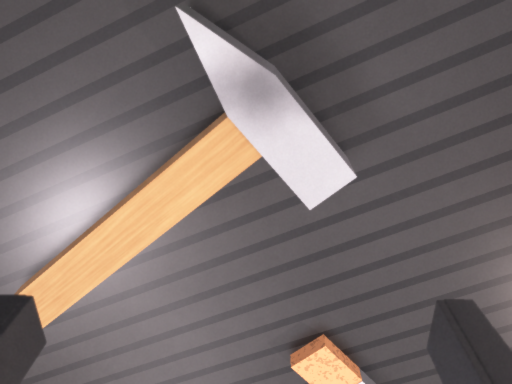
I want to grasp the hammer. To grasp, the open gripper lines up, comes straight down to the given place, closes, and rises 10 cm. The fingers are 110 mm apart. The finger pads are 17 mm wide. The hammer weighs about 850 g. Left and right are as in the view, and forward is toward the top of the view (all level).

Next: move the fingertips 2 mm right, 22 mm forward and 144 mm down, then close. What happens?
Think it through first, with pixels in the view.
Open fingertips: (160, 116) and (352, 115)
Their height above the table: 6 mm
Way in: clear.
The fingers overlap it by 26 mm from their tips.
Width at the pads: 64 mm
Once gripped, the pads press on it about 25° from head-on.
Weight: about 850 g
Center of mass: (258, 131), 6 mm horizontally from the middle of where it's gripped
That's more twist than the pads can resist.
Answer: It swings in the fingers, since they grip too far from its center of mass.

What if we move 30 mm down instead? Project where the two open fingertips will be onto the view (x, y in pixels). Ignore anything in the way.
(83, 259) and (399, 261)

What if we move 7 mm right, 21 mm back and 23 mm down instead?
(106, 320) and (418, 324)

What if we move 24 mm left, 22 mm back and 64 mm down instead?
(70, 257) and (316, 259)

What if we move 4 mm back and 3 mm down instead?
(48, 323) and (424, 328)
